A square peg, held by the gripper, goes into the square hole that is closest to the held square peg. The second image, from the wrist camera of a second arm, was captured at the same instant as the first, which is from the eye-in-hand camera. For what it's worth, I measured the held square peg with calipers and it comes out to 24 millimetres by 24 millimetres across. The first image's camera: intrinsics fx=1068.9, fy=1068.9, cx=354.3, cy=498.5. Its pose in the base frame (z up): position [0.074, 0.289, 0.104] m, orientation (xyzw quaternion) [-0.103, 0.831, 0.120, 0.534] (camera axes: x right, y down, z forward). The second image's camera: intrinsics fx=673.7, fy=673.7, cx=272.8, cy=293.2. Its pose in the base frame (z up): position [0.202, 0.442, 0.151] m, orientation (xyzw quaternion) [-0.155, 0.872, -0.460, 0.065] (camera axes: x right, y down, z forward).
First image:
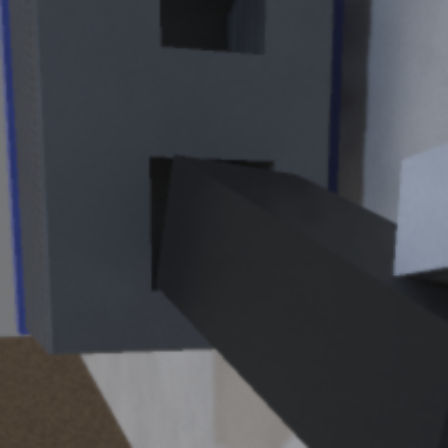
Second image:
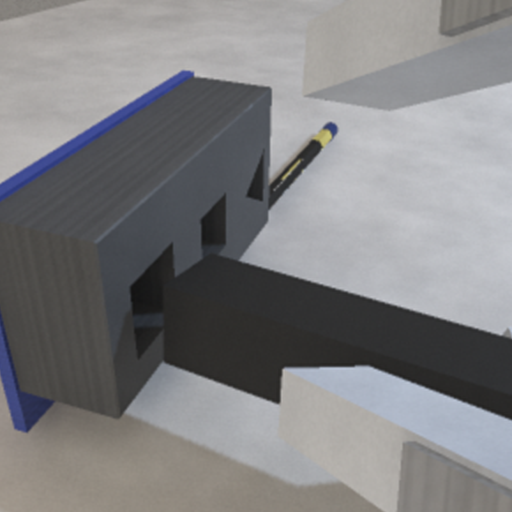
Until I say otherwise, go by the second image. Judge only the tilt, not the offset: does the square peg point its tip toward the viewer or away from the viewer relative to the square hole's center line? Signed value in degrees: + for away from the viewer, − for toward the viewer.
+6.1

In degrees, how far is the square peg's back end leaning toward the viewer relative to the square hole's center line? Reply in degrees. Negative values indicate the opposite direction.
+6.1

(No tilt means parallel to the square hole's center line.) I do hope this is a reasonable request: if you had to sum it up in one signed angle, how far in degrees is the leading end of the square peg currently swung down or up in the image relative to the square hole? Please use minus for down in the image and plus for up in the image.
+4.1°

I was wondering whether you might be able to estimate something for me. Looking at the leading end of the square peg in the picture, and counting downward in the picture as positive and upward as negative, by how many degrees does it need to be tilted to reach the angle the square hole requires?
+4.1°

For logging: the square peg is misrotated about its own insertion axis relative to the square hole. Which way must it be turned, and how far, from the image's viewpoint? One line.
counterclockwise 6.7 degrees

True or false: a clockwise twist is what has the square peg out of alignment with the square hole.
True

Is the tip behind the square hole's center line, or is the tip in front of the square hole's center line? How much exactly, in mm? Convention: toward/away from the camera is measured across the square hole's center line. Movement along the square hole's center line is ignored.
0 mm
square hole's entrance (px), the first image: x=213, y=225
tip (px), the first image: x=226, y=229
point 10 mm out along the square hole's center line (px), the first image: x=229, y=230
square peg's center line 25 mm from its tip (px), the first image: x=270, y=261
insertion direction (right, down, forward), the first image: [-0.41, -0.30, 0.86]
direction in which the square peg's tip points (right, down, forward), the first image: [-0.39, -0.42, 0.82]
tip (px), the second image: x=187, y=306
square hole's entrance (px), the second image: x=155, y=300
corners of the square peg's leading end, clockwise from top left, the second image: x=163, y=285, x=211, y=252, x=208, y=324, x=163, y=362
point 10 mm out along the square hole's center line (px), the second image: x=187, y=308
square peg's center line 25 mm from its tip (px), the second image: x=267, y=332
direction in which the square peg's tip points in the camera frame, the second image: [-0.89, -0.27, 0.36]
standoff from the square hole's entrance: 10 mm
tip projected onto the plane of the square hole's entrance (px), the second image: x=155, y=299
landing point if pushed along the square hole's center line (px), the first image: x=211, y=225
